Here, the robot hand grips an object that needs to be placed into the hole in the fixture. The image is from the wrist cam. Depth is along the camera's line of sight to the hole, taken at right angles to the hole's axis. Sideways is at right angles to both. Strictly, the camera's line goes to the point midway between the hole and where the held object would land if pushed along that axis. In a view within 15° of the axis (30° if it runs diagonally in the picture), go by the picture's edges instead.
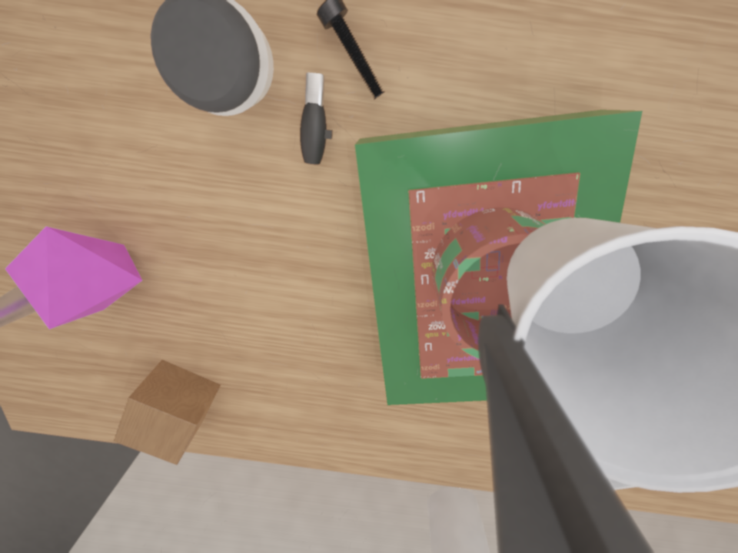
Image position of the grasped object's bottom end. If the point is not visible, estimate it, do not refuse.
x=571, y=278
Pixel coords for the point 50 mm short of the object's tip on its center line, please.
x=609, y=315
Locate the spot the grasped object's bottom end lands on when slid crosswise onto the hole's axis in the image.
x=523, y=314
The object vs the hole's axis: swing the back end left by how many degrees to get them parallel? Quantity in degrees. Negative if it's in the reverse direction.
-2.4
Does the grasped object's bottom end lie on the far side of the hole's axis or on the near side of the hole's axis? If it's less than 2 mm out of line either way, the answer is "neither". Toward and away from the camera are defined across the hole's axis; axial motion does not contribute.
Near side
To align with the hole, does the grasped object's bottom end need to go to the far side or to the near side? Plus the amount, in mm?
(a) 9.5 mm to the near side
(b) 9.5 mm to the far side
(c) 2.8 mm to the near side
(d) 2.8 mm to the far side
d
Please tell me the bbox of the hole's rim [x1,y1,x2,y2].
[450, 242, 587, 357]
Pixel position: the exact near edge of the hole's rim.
x=478, y=259
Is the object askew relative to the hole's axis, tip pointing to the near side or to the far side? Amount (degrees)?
Far side, 19.3°
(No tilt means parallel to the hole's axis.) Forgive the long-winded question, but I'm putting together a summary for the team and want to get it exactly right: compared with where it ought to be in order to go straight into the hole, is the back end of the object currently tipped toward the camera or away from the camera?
Toward
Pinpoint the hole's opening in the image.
x=517, y=304
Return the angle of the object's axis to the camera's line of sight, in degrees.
17.2°
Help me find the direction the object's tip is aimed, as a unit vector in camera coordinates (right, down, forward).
[0.30, -0.22, 0.93]
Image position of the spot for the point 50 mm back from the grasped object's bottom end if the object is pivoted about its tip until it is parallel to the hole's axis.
x=647, y=351
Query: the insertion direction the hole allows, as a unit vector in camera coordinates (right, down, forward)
[0.05, -0.44, 0.90]
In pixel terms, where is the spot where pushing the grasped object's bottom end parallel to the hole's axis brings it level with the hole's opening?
x=561, y=269
